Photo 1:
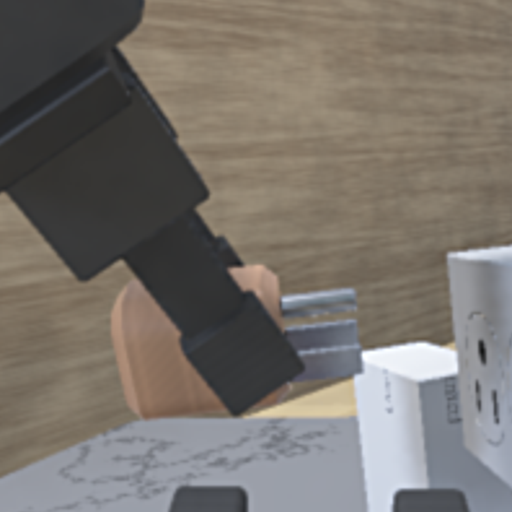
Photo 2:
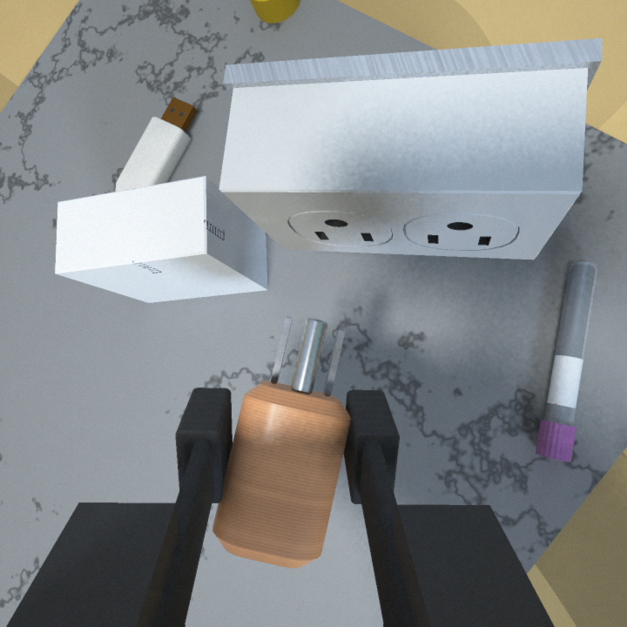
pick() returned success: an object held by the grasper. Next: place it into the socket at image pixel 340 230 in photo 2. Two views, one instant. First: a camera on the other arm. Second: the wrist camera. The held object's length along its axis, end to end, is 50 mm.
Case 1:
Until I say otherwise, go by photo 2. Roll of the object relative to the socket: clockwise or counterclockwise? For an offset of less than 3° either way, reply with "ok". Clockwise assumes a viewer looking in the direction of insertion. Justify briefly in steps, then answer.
Across its tip, its midline runs from (285, 315) to (346, 329)
Matched to the socket, that would run from (287, 316) to (346, 328)
So it's rolled about 17° clockwise
=> Clockwise
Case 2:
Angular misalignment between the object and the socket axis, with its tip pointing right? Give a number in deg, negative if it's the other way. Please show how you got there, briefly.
Tip at (316, 322)
30 mm back along its center line: (286, 452)
If it were straight, that would be at (301, 456)
The difference has a component of 15.3 px left
At about 4.51 px/mm, that's 15.3 / 4.51 = 3.4 mm
Its back end leans asin(3.4 / 30) = 7° that way, so its tip points right
=> +7
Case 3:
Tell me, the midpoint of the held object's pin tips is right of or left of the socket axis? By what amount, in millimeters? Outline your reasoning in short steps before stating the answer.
Tip at (316, 322), socket at (340, 230)
Gap along the axis ≈ 26.7 mm
Pushed straight in, it lands at (328, 209)
Its miss has a component of 14.0 px left
Scale that way ≈ 4.0 px/mm
Offset = 14.0 / 4.0 = 3.5 mm
=> 3.5 mm left
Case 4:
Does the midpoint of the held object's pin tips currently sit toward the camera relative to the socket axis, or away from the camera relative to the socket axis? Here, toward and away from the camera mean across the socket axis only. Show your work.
Photo 2: tip at (316, 322), socket at (340, 230)
Photo 1: tip at (358, 324), socket at (484, 378)
Let g be the gap along the axis, d the offset away from photo 2's camera, and s the offset to the right in photo 2
s ≈ -3.5 mm
In photo 2 it looks 21.0 mm out along the axis: 0.95 g + 0.3 d = 21.0
In photo 1 it looks -15.1 mm across the axis (down is positive): 0.9 d + 0.44 s = -15.1
Solving: g = 26.9 mm, d = -15.1 mm
=> Toward
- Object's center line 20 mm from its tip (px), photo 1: (264, 335)
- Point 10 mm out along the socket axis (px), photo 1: (440, 384)
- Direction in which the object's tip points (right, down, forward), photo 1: [0.99, -0.12, 0.03]
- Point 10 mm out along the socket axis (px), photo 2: (336, 267)
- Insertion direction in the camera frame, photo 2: [0.11, -0.99, 0.12]
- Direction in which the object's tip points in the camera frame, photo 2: [0.22, -0.97, 0.09]
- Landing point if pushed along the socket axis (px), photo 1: (478, 308)
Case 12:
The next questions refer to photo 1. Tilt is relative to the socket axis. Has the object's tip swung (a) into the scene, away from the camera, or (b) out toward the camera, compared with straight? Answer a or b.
b
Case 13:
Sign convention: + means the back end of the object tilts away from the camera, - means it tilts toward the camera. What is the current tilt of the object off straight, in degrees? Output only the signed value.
+7
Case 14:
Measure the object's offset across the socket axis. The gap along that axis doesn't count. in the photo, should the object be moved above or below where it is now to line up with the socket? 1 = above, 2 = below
2
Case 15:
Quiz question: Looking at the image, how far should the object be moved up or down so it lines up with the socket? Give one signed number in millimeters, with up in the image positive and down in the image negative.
-15.2 mm
